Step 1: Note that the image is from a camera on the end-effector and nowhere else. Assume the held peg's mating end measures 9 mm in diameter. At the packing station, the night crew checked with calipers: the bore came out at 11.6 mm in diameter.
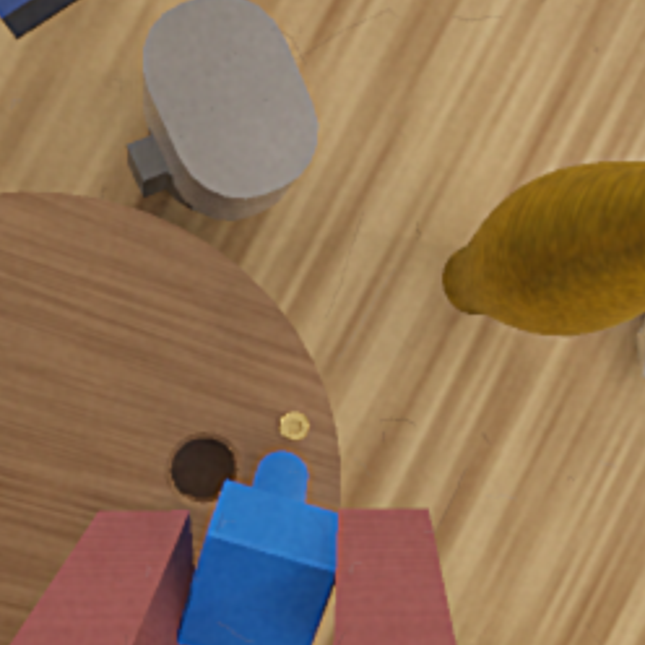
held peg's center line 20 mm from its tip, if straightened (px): (304, 488)
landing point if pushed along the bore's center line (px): (279, 470)
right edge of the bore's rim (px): (238, 469)

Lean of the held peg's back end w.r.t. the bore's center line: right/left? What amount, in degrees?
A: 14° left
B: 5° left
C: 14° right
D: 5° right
A

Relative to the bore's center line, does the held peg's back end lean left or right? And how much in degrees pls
left, 14°
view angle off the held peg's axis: 23°
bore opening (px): (204, 470)
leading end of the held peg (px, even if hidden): (282, 473)

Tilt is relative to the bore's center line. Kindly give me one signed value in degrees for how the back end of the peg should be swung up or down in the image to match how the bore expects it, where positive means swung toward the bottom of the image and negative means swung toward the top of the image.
-16°

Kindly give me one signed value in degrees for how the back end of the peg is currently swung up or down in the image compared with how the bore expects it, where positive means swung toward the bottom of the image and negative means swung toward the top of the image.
+16°
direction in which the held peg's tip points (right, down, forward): [-0.01, -0.35, 0.94]

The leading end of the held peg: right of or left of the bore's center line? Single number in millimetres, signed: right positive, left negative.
13.3

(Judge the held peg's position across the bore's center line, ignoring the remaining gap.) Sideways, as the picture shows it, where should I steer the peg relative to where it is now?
Further left
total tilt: 21°
